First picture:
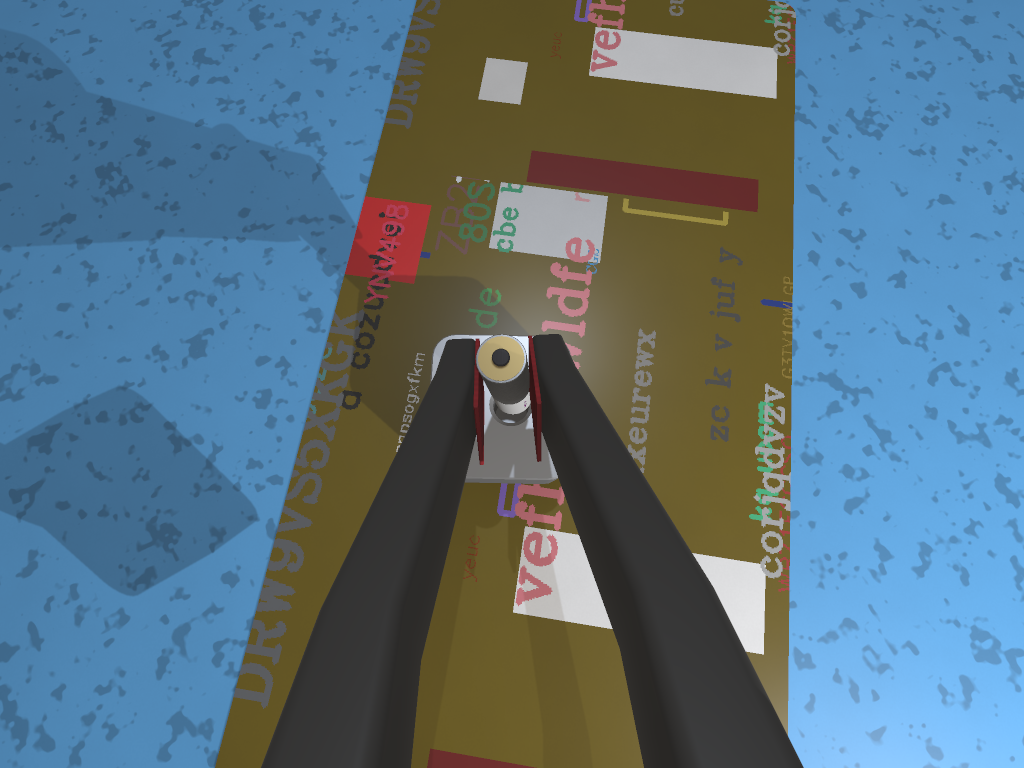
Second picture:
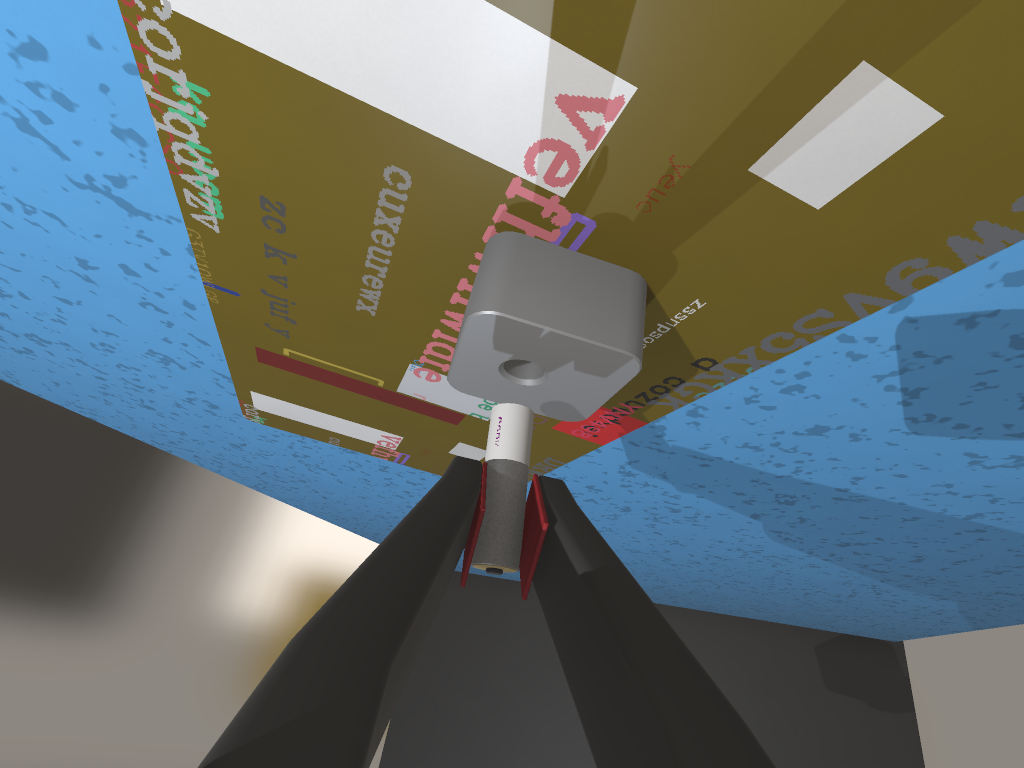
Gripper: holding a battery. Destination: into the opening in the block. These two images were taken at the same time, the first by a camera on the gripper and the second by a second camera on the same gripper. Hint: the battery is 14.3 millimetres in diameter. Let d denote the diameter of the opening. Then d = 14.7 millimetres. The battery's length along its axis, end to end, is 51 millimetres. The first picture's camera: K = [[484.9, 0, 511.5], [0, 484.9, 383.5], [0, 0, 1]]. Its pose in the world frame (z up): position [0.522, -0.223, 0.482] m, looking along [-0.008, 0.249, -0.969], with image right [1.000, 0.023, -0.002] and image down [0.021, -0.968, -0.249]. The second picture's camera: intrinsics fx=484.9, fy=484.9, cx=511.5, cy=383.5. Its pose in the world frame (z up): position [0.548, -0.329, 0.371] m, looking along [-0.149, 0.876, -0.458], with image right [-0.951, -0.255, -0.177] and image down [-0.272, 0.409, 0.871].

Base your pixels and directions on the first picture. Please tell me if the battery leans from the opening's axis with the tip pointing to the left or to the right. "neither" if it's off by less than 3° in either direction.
Right

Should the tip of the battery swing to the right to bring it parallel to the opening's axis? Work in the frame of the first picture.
No

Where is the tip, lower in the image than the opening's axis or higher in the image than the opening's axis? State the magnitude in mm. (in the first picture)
0 mm

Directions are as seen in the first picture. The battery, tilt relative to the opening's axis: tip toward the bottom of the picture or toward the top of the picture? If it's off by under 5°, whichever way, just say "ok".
ok

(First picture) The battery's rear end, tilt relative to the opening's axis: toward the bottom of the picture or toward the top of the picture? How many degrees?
Down, 1°
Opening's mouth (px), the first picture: [511, 404]
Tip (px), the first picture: [513, 395]
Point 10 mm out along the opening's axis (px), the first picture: [510, 399]
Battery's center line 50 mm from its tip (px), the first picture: [501, 358]
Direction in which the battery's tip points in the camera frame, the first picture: [0.07, 0.23, 0.97]
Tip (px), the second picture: [513, 411]
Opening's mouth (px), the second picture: [523, 373]
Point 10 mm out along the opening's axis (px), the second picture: [518, 398]
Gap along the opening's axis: 15 mm
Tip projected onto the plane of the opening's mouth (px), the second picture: [520, 372]
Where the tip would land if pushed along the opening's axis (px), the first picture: [513, 404]

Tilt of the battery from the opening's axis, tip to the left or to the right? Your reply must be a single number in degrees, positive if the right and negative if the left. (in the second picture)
-4
